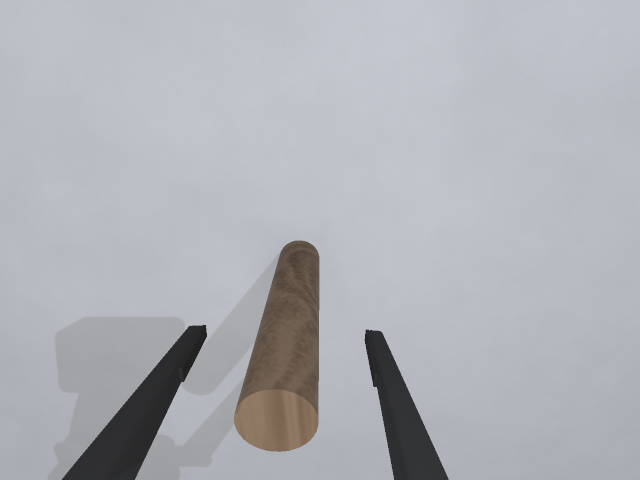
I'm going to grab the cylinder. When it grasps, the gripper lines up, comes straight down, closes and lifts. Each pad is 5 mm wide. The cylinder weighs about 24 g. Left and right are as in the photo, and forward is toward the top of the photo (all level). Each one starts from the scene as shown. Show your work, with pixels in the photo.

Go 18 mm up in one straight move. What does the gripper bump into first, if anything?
Path of the gripper's tip: (286, 332) to (280, 368)
Height above the table: 68 mm to 87 mm
Nothing is in the way.
Answer: Nothing

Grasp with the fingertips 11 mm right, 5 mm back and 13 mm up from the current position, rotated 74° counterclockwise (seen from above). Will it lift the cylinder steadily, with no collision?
Open fingertips: (292, 428) and (345, 297)
Their height above the table: 81 mm
Way in: clear.
The fingers overlap it by 23 mm from their tips.
They only catch its edge, so the first finger pushes it aside.
Answer: No.

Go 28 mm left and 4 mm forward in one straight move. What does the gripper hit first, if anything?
Path of the gripper's tip: (286, 332) to (207, 322)
Height above the table: 68 mm to 68 mm
After 18 mm, a finger hits the cylinder at (317, 334).
Answer: The cylinder

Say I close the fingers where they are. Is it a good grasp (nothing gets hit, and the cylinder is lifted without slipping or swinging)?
Open fingertips: (206, 330) and (365, 334)
Their height above the table: 68 mm
Way in: clear.
The fingers overlap it by 36 mm from their tips.
Width at the pads: 21 mm
Once gripped, the pads press on it head-on.
Weight: about 24 g
Center of mass: (292, 311), 2 mm horizontally from the middle of where it's gripped
The pads can hold that.
Answer: Yes.

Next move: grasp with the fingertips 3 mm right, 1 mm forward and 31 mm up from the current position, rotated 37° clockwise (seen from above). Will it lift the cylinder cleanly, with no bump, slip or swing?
Open fingertips: (196, 346) and (364, 445)
Their height above the table: 99 mm
Way in: clear.
The fingers overlap it by 5 mm from their tips.
Width at the pads: 21 mm
Once gripped, the pads press on it about 5° from head-on.
Weight: about 24 g
Center of mass: (292, 311), 3 mm horizontally from the middle of where it's gripped
The pads can hold that.
Answer: Yes.

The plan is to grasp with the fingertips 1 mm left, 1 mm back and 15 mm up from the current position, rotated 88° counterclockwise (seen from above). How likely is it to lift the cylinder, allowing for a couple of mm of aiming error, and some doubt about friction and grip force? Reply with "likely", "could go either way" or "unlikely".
Open fingertips: (275, 429) and (279, 285)
Their height above the table: 84 mm
Way in: clear.
The fingers overlap it by 20 mm from their tips.
Width at the pads: 21 mm
Once gripped, the pads press on it head-on.
Weight: about 24 g
Center of mass: (292, 311), 2 mm horizontally from the middle of where it's gripped
The pads can hold that.
Answer: likely

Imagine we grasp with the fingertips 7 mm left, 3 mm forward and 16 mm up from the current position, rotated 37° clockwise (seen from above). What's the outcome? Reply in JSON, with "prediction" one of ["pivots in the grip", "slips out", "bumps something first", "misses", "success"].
Open fingertips: (177, 306) and (328, 398)
Their height above the table: 84 mm
Way in: clear.
The fingers overlap it by 20 mm from their tips.
Width at the pads: 23 mm
Once gripped, the pads press on it head-on.
Weight: about 24 g
Center of mass: (292, 311), 1 mm horizontally from the middle of where it's gripped
The pads can hold that.
Answer: {"prediction": "success"}

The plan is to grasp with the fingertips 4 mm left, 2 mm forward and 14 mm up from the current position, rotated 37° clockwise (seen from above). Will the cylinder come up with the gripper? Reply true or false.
Open fingertips: (191, 307) and (338, 398)
Their height above the table: 83 mm
Way in: clear.
The fingers overlap it by 21 mm from their tips.
Width at the pads: 22 mm
Once gripped, the pads press on it head-on.
Weight: about 24 g
Center of mass: (292, 311), 0 mm horizontally from the middle of where it's gripped
The pads can hold that.
Answer: true
